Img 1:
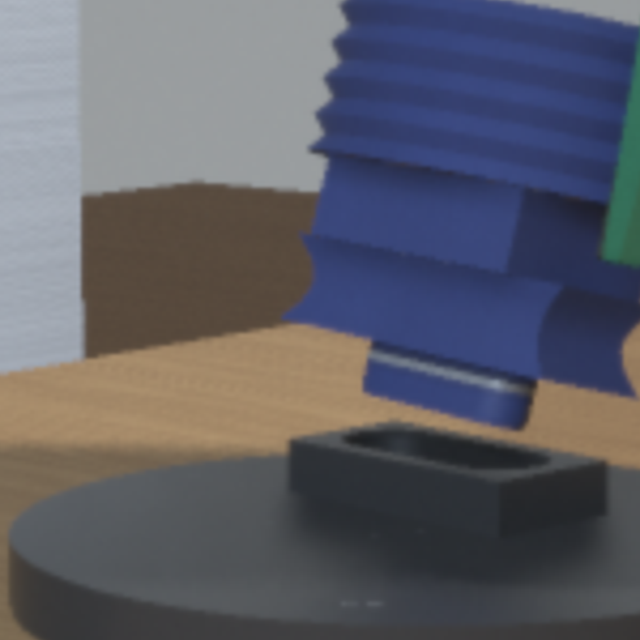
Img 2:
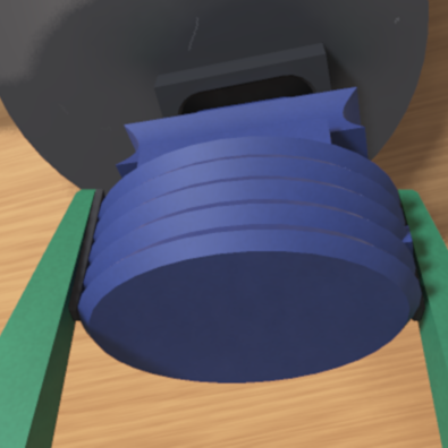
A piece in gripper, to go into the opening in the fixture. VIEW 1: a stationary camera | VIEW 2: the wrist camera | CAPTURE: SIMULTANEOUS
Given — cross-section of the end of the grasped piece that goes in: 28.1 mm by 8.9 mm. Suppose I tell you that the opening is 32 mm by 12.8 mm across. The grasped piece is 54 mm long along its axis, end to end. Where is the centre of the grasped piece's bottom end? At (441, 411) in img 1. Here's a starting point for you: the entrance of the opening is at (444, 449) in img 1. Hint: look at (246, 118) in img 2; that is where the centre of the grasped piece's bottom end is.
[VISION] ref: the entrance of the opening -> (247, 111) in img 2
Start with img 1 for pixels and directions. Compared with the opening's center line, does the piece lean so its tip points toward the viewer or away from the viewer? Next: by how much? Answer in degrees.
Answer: 8.4° toward
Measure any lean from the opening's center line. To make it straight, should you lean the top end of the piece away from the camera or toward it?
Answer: toward
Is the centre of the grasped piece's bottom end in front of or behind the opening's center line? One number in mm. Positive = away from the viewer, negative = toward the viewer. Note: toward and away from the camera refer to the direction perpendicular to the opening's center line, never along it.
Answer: -1
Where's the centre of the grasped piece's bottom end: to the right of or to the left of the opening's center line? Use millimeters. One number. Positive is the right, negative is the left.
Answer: 0
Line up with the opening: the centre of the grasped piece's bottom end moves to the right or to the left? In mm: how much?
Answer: 0 mm
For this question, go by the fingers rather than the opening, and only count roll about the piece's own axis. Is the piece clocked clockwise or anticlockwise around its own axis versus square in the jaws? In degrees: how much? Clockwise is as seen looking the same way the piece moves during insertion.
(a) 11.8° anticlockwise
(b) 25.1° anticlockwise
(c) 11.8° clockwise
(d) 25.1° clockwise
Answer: a
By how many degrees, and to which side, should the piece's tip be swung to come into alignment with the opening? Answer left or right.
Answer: 12.2 degrees, right
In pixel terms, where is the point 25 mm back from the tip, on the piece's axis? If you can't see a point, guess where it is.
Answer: (482, 230)
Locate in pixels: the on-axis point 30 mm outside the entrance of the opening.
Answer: (446, 229)
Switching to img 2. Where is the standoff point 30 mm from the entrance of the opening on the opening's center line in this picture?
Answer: (247, 176)
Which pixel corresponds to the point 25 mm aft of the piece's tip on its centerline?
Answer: (246, 199)
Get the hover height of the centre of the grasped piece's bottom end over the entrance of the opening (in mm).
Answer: 5
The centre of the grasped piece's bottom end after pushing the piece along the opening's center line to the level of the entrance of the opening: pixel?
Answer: (246, 108)
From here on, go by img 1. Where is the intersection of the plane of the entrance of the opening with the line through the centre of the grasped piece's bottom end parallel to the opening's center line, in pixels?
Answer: (440, 449)
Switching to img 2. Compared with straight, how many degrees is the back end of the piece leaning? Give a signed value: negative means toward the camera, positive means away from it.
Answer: +14.8°
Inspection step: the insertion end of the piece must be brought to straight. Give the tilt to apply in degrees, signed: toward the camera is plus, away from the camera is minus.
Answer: -14.8°
